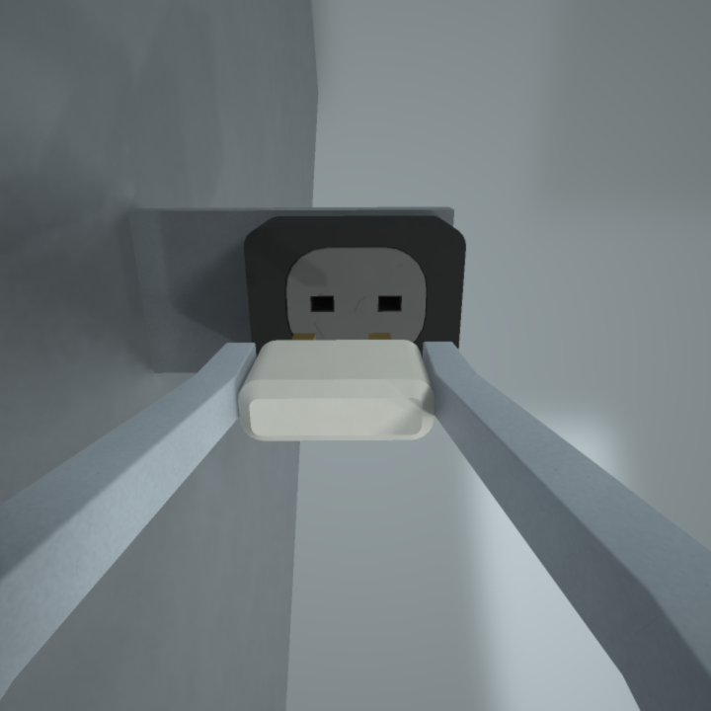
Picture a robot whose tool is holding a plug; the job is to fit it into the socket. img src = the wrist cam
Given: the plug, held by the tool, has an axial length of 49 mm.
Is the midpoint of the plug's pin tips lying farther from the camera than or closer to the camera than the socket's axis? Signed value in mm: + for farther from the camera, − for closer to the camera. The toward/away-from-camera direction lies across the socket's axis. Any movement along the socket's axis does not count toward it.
6.0
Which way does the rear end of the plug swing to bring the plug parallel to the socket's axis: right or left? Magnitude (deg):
0°
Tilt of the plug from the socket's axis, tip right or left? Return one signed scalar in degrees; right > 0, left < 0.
0
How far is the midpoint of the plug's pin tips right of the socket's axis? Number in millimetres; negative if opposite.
-3.8
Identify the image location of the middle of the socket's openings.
(356, 303)
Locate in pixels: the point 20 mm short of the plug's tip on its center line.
(340, 364)
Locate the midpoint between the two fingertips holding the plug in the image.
(339, 360)
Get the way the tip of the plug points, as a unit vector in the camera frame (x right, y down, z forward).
[0.00, -0.36, 0.93]
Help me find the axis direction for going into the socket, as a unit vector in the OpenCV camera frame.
[0.00, -0.36, 0.93]
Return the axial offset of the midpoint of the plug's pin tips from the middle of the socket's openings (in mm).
18.2
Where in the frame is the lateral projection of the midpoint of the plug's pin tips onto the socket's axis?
(356, 320)
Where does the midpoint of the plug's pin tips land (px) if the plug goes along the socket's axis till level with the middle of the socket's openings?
(343, 321)
